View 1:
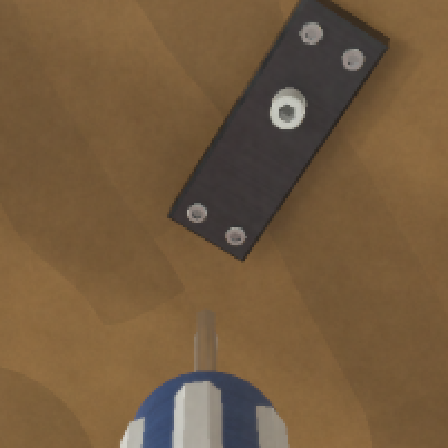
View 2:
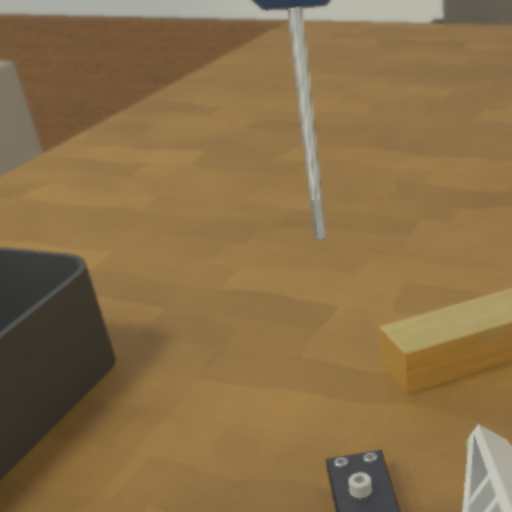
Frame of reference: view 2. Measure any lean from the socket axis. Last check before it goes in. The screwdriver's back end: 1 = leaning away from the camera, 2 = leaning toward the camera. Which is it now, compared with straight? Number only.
1
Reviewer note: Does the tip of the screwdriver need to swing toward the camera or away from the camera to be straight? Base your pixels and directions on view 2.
The tip needs to swing 12° away from the camera.
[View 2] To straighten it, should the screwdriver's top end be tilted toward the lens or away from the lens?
Toward the lens, 12 degrees.
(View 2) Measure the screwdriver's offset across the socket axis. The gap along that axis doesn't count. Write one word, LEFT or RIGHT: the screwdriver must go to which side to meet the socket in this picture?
RIGHT
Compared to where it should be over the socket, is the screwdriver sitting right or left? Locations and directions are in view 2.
left
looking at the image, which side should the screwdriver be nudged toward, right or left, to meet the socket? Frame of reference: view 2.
right
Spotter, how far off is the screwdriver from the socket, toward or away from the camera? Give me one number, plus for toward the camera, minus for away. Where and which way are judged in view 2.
+5.9 mm
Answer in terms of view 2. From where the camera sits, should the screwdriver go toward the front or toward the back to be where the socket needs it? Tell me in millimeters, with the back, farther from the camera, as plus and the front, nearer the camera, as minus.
+5.9 mm
